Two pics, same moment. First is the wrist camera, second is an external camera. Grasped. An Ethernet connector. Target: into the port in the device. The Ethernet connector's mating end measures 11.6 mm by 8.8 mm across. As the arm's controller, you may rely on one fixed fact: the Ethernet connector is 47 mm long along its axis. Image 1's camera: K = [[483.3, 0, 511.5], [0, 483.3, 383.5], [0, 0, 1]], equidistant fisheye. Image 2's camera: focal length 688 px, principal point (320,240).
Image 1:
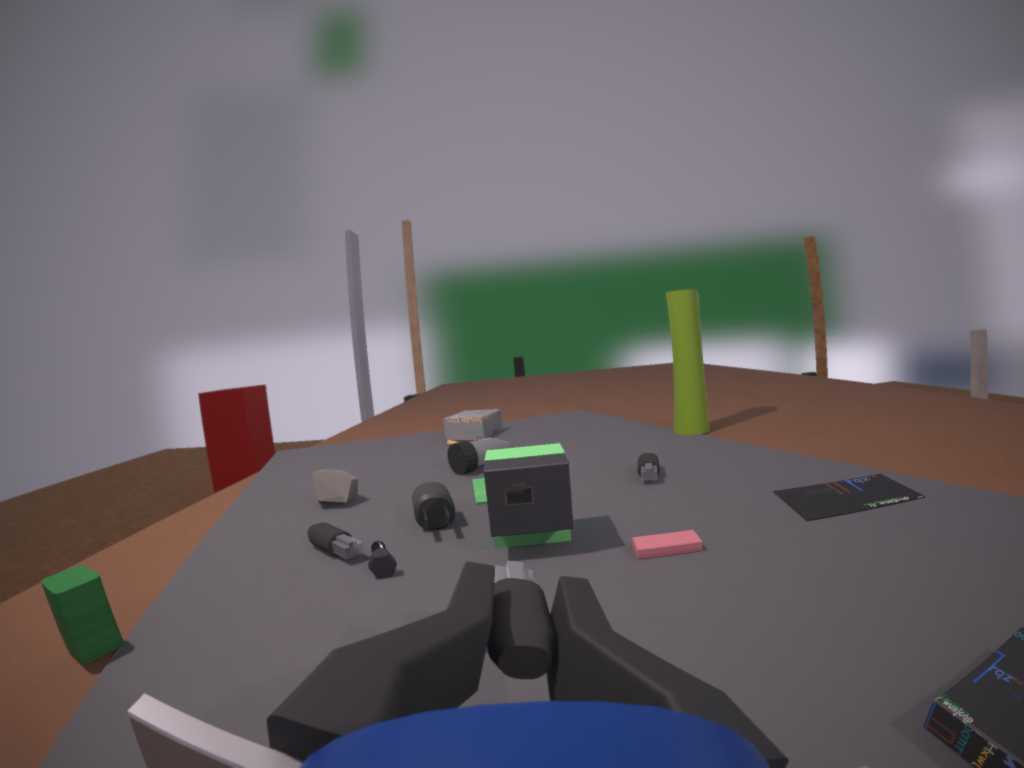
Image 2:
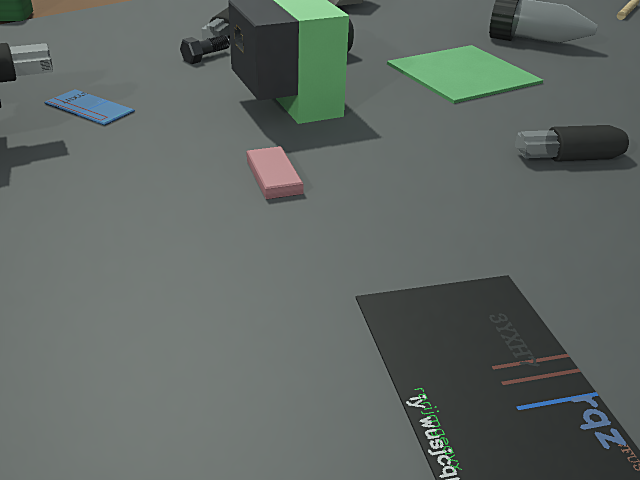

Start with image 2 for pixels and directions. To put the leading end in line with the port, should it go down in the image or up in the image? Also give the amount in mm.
down, 1.4 mm
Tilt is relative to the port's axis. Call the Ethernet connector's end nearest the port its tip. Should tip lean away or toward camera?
toward
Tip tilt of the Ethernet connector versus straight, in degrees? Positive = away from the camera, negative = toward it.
+3°
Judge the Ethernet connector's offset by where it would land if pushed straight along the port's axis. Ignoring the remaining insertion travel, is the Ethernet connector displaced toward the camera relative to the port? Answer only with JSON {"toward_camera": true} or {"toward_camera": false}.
{"toward_camera": false}
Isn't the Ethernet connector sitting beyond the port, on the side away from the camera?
Yes
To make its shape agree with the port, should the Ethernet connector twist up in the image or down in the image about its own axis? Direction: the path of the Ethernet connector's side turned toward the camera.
up
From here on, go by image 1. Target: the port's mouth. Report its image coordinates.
(519,496)
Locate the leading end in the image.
(512,576)
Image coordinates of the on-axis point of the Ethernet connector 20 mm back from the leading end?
(516,607)
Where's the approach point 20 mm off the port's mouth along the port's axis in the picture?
(520,510)
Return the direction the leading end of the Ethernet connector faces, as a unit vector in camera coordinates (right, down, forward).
[-0.06, -0.05, 1.00]
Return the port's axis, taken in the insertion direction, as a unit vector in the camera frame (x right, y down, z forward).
[-0.01, -0.07, 1.00]
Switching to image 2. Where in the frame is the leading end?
(49,57)
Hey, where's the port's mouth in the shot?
(238,40)
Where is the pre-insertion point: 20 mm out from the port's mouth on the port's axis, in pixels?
(196,44)
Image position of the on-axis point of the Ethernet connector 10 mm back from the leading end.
(24,60)
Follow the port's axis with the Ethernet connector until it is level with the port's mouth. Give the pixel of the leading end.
(236,37)
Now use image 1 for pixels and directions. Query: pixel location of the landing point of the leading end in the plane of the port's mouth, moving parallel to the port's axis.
(510,497)
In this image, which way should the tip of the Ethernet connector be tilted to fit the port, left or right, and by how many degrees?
Right, 3 degrees
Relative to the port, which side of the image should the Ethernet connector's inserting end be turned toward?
Right
